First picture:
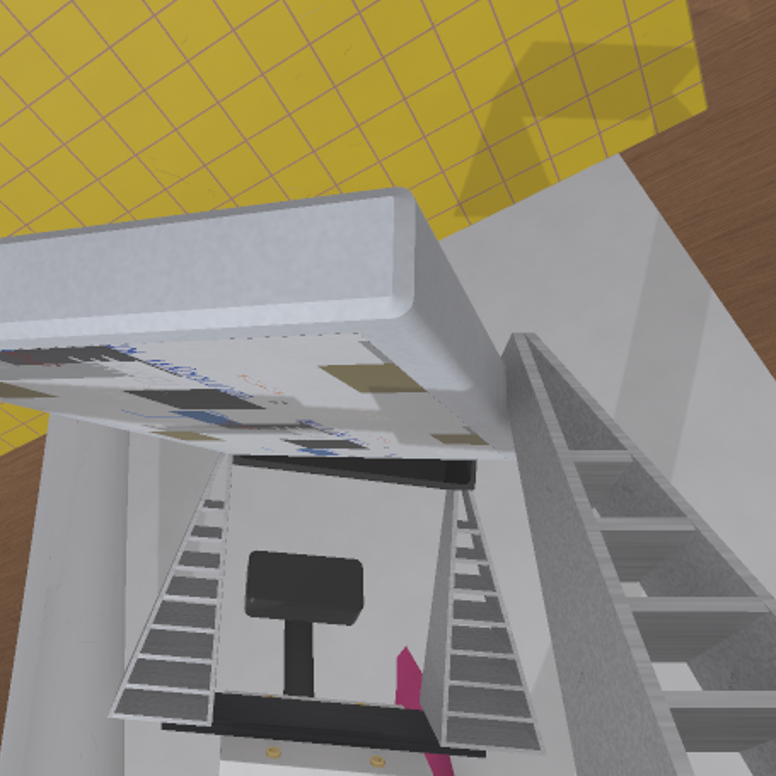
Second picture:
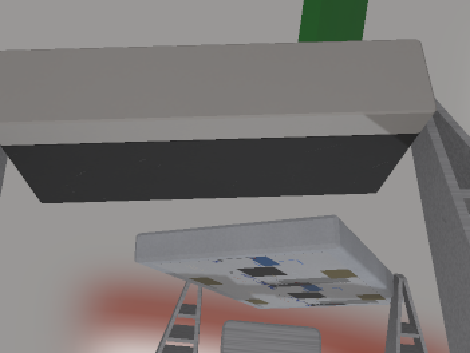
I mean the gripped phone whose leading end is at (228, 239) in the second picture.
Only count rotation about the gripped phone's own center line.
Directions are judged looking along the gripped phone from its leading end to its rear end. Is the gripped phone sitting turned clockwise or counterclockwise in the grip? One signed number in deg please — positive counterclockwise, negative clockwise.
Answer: 4
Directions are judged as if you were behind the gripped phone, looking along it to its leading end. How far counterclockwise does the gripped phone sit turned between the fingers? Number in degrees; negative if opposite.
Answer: -4
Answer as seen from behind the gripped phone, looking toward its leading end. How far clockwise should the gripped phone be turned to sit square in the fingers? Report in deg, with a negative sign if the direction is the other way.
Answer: -4
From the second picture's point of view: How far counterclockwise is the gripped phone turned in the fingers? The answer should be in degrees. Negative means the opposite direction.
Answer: 4
